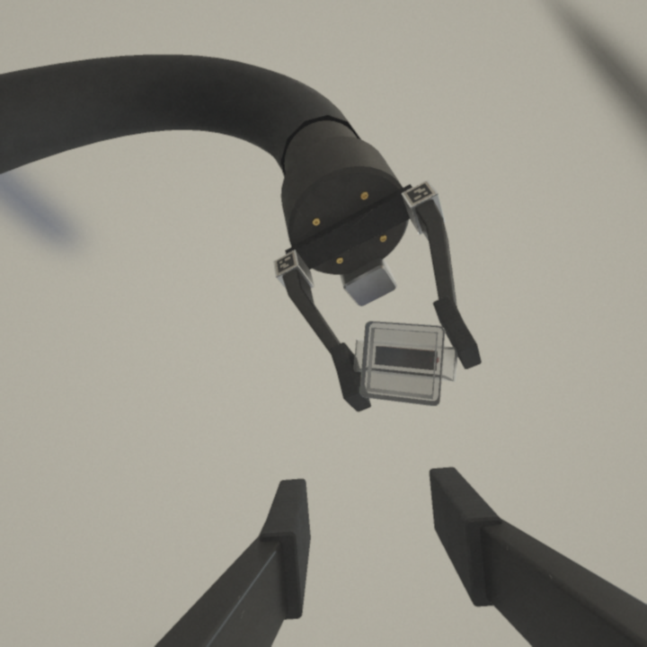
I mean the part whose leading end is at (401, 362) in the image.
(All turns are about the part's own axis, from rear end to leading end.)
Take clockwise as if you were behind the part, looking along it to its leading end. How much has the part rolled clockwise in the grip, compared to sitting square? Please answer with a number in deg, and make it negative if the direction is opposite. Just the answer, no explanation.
-28.4

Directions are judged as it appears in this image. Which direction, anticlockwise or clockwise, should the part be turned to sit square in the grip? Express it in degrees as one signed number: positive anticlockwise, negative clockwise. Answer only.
+28.4

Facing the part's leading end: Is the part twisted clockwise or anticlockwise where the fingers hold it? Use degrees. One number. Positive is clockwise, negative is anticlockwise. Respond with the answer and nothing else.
+28.4

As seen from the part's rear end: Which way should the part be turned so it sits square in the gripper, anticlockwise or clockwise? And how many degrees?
Clockwise, 28.4°
